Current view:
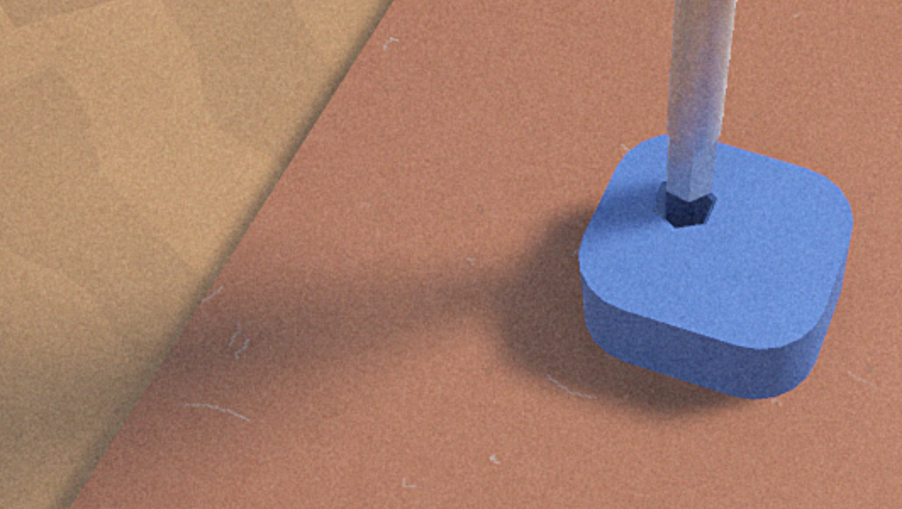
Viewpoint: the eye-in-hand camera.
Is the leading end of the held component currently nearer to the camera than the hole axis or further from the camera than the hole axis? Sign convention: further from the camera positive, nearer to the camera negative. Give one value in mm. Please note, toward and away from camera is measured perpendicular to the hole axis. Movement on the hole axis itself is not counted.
+0.9
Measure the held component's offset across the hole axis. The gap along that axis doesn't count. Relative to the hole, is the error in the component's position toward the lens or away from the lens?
Away from the lens
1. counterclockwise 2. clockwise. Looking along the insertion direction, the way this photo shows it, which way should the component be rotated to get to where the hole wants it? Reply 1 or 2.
2
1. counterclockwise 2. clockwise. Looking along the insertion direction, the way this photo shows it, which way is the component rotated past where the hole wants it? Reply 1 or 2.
1
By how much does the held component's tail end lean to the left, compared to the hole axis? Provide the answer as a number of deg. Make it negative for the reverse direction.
-2
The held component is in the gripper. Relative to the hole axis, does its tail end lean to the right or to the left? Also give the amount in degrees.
2° right
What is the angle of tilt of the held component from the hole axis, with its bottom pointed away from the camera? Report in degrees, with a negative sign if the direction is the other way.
+1
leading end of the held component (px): [688, 182]
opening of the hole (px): [684, 203]
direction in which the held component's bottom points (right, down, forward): [-0.11, 0.53, 0.84]
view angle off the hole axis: 35°
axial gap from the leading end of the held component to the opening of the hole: 2.7 mm
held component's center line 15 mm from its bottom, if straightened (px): [690, 95]
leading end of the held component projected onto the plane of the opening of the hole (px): [688, 196]
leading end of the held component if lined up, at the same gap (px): [684, 188]
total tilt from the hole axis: 3°
